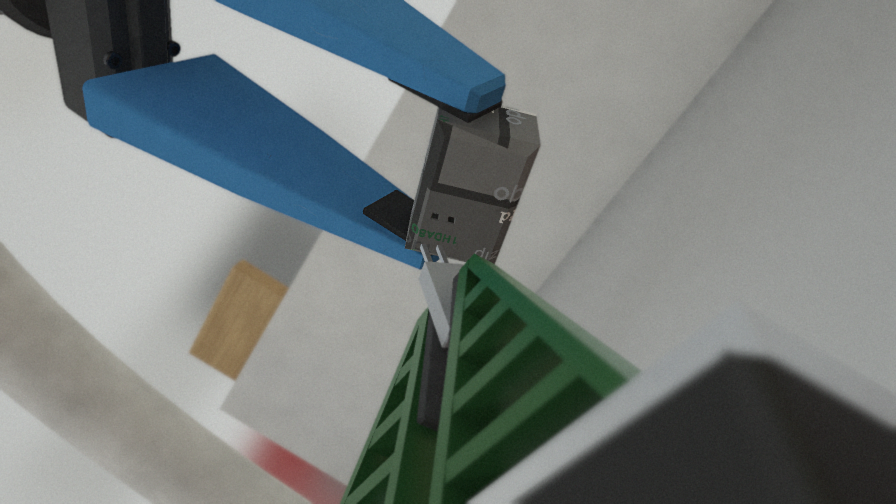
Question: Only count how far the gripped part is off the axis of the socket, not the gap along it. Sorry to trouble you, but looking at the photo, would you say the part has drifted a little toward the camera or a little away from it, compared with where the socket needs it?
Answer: away
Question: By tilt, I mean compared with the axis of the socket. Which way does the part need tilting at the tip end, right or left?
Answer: Right
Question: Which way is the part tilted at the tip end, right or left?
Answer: Left
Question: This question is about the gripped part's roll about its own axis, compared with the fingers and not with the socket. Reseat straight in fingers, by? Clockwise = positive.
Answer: +13°
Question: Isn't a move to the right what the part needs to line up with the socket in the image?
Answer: Yes
